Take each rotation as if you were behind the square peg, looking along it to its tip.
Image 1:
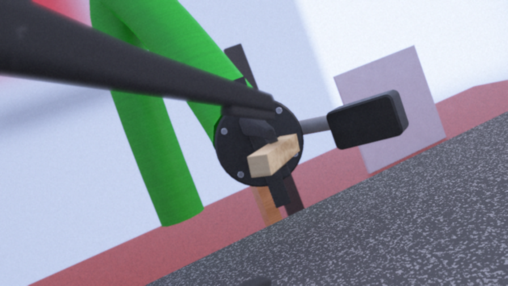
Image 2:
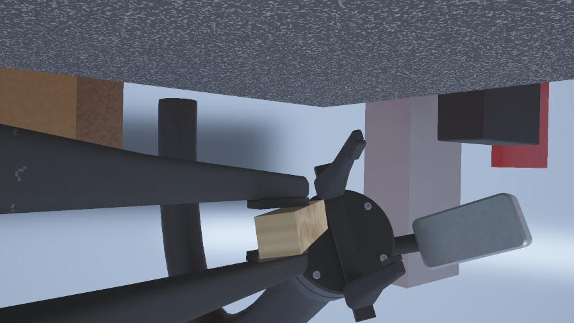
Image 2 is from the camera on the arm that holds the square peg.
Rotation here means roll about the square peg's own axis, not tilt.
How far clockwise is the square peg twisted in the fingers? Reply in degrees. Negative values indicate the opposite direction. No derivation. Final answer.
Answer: -9
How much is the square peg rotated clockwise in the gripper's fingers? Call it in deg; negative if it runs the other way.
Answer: -9
